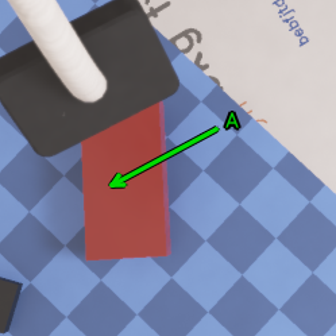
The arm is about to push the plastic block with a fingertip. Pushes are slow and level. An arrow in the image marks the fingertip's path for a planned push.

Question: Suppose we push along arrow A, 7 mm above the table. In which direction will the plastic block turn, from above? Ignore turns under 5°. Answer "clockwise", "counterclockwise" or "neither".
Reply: counterclockwise
